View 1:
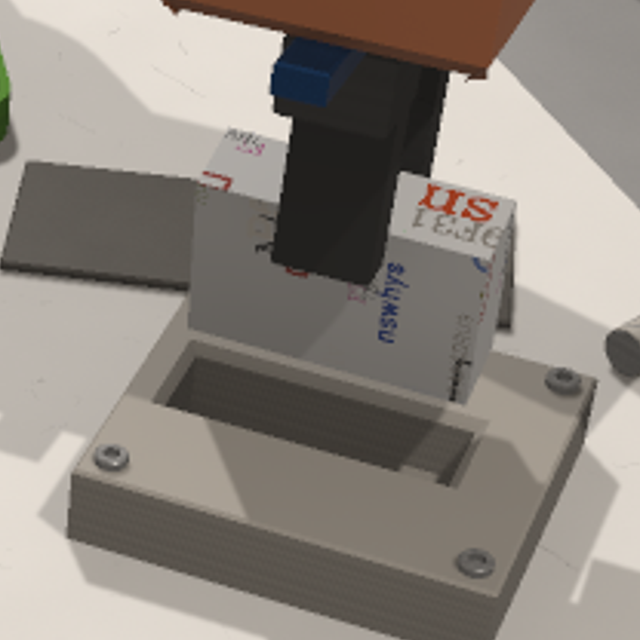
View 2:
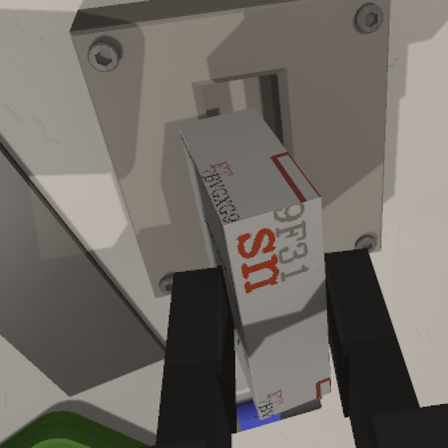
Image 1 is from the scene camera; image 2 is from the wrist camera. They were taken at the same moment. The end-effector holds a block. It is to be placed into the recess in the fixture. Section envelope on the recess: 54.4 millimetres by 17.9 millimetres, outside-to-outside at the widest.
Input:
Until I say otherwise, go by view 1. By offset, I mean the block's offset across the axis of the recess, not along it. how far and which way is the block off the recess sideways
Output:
1.4 mm right

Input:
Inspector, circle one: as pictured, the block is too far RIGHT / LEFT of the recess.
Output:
Right

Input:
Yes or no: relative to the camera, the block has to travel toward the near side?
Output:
Yes

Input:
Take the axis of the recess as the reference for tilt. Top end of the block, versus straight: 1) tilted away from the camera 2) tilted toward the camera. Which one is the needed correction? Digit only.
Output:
1
